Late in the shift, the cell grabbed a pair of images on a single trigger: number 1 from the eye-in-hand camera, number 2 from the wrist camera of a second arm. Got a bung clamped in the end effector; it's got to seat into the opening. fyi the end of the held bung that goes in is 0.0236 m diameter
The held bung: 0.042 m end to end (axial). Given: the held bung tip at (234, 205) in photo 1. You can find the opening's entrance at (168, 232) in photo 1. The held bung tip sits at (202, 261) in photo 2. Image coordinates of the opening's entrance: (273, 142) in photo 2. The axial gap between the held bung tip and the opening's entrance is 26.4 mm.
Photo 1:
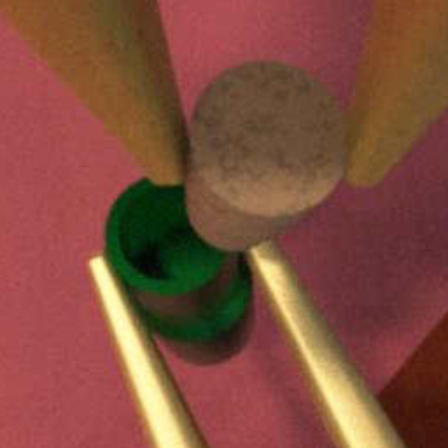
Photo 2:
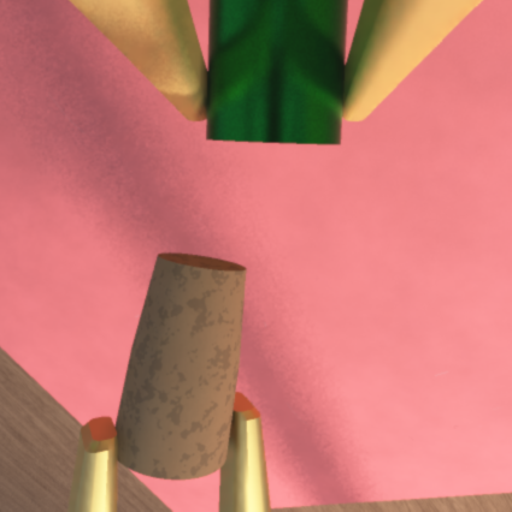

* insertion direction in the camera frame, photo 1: [-0.01, 0.19, 0.98]
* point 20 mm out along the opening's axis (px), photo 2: (270, 228)
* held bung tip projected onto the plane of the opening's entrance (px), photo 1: (238, 238)
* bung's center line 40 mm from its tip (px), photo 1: (269, 140)
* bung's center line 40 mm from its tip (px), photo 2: (171, 441)

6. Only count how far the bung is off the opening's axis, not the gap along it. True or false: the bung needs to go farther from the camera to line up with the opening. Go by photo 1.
True

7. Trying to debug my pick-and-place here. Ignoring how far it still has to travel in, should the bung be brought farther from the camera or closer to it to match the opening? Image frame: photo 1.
Farther

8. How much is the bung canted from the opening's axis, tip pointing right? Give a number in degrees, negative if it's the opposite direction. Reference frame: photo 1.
-9

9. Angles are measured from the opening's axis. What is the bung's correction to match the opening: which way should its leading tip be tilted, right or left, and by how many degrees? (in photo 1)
Right, 9 degrees
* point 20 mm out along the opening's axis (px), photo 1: (156, 207)

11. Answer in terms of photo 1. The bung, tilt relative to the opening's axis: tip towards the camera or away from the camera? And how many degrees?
away, 6°
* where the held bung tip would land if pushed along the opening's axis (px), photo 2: (205, 140)
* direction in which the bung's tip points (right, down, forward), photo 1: [-0.18, 0.14, 0.97]
